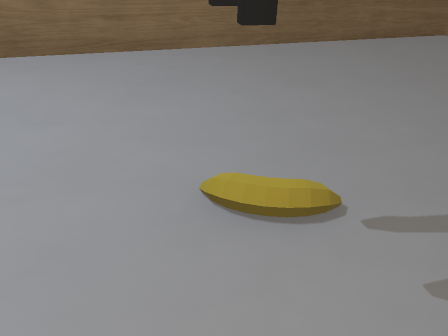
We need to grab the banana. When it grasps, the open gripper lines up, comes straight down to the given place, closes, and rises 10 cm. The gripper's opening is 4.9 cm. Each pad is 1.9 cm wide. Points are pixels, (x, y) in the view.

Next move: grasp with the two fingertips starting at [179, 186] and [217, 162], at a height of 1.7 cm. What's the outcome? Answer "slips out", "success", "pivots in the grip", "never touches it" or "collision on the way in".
never touches it
